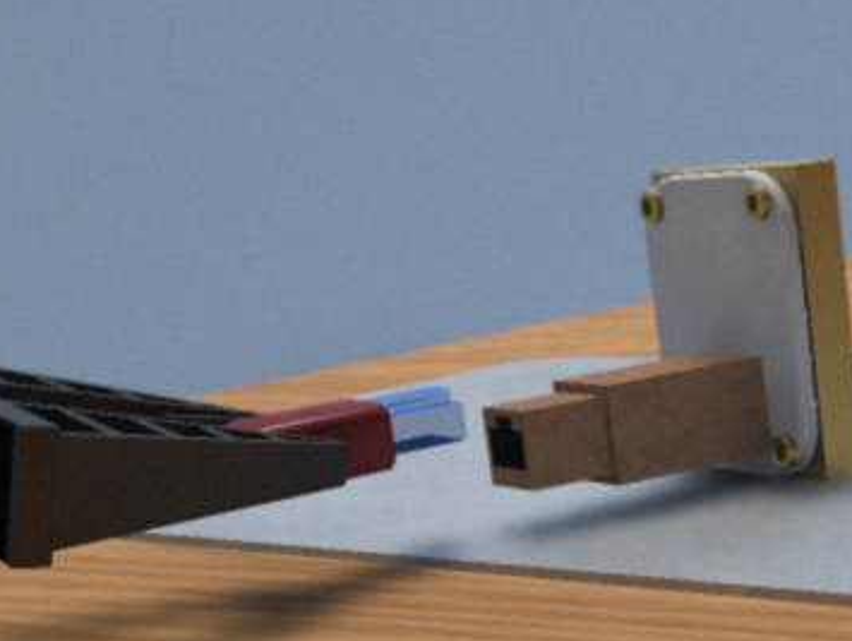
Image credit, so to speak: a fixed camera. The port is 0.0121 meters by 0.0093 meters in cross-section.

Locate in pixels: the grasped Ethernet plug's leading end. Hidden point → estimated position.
[446, 418]
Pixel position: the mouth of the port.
[507, 449]
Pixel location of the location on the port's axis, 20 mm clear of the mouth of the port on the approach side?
[403, 470]
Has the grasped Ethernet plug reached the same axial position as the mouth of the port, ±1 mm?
No
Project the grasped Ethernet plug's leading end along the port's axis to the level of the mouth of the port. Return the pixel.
[487, 410]
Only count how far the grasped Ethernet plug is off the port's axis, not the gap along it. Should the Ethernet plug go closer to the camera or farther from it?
Closer
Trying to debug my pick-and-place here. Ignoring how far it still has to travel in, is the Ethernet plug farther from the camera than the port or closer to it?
Farther
